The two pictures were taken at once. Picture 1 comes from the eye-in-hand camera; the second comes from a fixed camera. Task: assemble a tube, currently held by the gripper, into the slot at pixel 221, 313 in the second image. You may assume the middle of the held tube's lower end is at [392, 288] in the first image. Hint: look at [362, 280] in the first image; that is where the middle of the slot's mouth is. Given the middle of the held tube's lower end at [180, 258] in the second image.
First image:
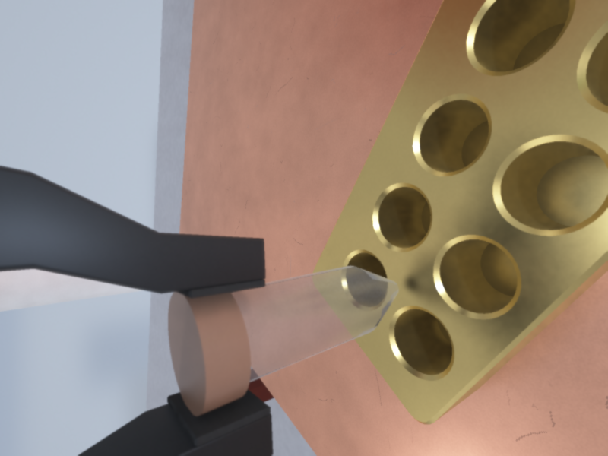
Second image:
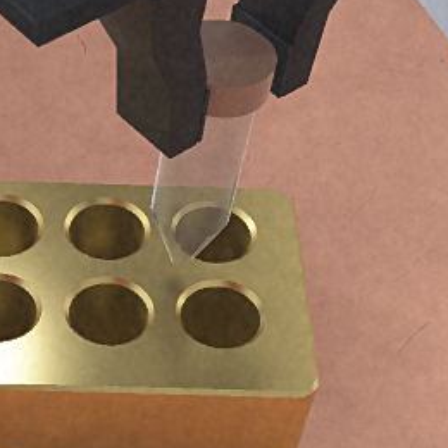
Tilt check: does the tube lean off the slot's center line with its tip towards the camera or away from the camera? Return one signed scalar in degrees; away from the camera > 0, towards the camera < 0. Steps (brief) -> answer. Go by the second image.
If it were straight, the tube would be seen about 43° from end-on
It's seen about 44° from end-on
Its tail end leans 44 - 43 = 1° away from the camera, so its tip points towards the camera
Answer: -1

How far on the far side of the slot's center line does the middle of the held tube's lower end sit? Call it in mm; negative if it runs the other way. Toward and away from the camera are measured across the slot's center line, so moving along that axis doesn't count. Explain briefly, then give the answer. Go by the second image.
The second image: tip at [180, 258], slot at [221, 313]
The first image: tip at [392, 288], slot at [362, 280]
Let g be the gap along the axis, d the offset away from the second image's camera, and s the offset to the right in the second image
s ≈ -14.6 mm
In the second image it looks 13.3 mm out along the axis: 0.65 g + 0.76 d + 0.02 s = 13.3
In the first image it looks -9.8 mm out along the axis: 0.68 g - 0.33 d + 0.65 s = -9.8
Solving: g = 5.8 mm, d = 12.9 mm
Answer: 12.9

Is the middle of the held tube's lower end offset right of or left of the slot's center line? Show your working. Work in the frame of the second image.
Tip at [180, 258], slot at [221, 313]
Gap along the axis ≈ 5.8 mm
Pushed straight in, it lands at [177, 272]
Its miss has a component of 50.1 px left
Scale that way ≈ 3.43 px/mm
Offset = 50.1 / 3.43 = 14.6 mm
Answer: Left

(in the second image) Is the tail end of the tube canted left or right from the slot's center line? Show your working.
Tip at [180, 258]
50 mm back along its center line: [207, 128]
If it were straight, that would be at [201, 130]
The difference has a component of 6.0 px right
At about 3.82 px/mm, that's 6.0 / 3.82 = 1.6 mm
Its tail end leans asin(1.6 / 50) = 2° that way, so its tip points left
Answer: Right
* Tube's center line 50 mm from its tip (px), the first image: [277, 322]
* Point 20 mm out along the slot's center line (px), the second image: [230, 267]
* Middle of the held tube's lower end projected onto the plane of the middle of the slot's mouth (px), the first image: [401, 285]
